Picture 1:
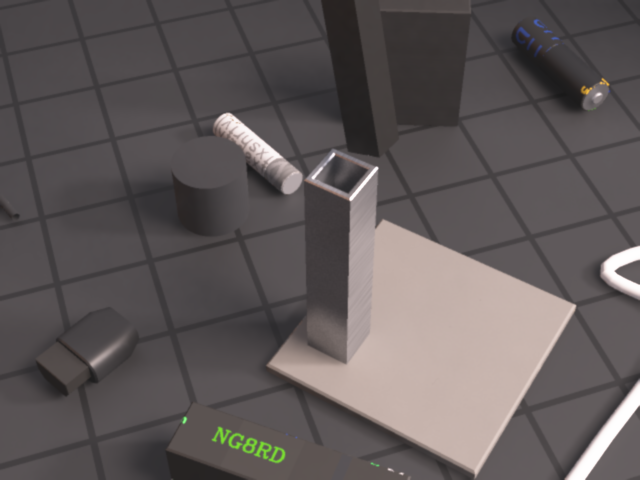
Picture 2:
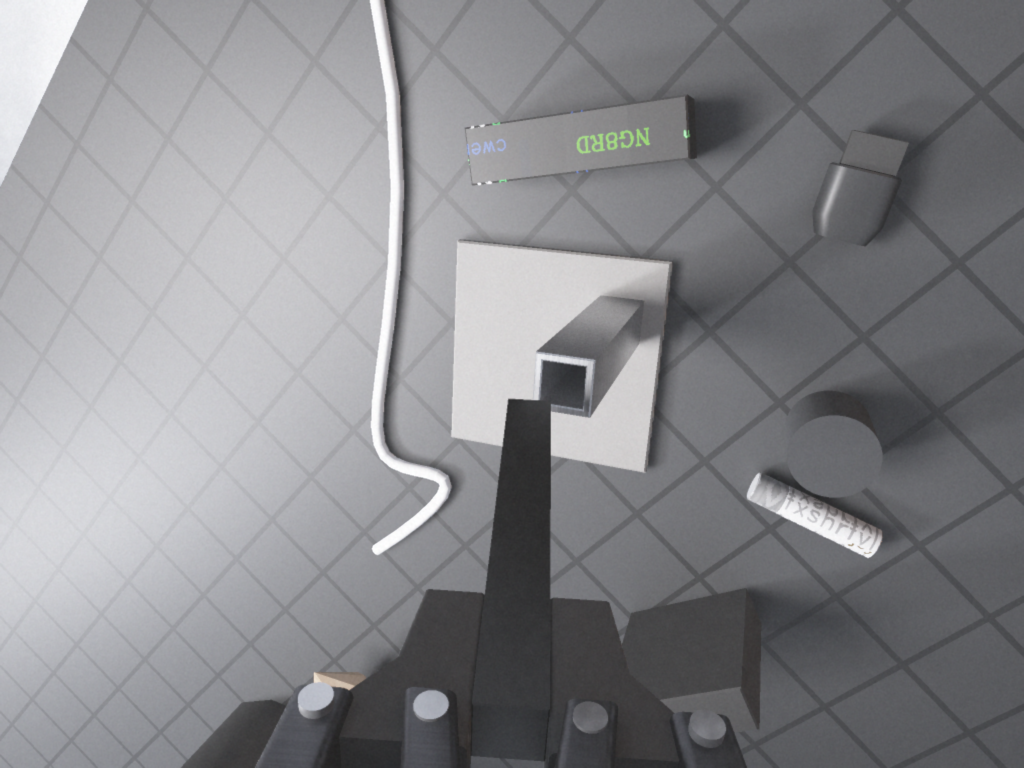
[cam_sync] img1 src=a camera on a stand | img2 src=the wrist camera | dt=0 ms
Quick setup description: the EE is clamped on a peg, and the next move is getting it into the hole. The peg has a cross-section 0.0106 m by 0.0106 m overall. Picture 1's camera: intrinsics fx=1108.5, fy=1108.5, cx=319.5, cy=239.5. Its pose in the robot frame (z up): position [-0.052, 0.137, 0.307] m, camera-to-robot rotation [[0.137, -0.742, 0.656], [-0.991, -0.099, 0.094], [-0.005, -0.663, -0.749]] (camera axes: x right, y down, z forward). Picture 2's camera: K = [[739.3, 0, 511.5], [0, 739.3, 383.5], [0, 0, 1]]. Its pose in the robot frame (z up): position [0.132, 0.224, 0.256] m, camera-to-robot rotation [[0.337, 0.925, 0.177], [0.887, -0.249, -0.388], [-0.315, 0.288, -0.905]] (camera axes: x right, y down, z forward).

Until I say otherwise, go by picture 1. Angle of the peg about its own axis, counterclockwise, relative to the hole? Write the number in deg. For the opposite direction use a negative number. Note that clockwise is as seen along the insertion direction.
-1
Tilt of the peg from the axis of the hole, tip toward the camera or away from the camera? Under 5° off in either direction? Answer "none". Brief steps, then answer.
If it were straight, the peg would be seen about 46° from end-on
It's seen about 61° from end-on
Its back end leans 61 - 46 = 15° away from the camera, so its tip points toward the camera
=> Toward
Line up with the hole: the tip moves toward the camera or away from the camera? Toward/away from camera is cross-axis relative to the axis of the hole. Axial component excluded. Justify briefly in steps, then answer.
Picture 1: tip at (373, 146), hole at (341, 173)
Picture 2: tip at (528, 418), hole at (562, 385)
Let g be the gap along the axis, d the offset away from picture 1's camera, and s the offset to the right in picture 1
s ≈ 8.9 mm
In picture 1 it looks 7.7 mm out along the axis: 0.71 g + 0.71 d - 0.01 s = 7.7
In picture 2 it looks -1.0 mm across the axis (right is positive): 0.9 d - 0.44 s = -1.0
Solving: g = 7.7 mm, d = 3.2 mm
=> Toward
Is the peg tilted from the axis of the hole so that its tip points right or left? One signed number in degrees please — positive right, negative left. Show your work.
Tip at (373, 146)
30 mm back along its center line: (357, 48)
If it were straight, that would be at (377, 62)
The difference has a component of 19.7 px left
At about 3.8 px/mm, that's 19.7 / 3.8 = 5.2 mm
Its back end leans asin(5.2 / 30) = 10° that way, so its tip points right
=> 10
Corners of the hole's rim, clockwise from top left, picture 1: (334, 153), (368, 168), (348, 192), (313, 177)
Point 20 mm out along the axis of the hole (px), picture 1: (341, 120)
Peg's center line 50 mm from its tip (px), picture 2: (520, 546)
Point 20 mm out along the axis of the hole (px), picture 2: (540, 410)
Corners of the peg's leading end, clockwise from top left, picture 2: (508, 397), (551, 400), (548, 437), (506, 435)
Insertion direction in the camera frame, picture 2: [0.31, -0.29, 0.90]
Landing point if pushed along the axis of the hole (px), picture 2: (537, 408)
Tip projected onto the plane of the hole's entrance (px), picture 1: (372, 165)
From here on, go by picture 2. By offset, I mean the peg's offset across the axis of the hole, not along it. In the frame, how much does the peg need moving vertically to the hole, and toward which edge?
6.9 mm, toward the top edge
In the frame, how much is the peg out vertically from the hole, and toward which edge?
6.9 mm, toward the bottom edge
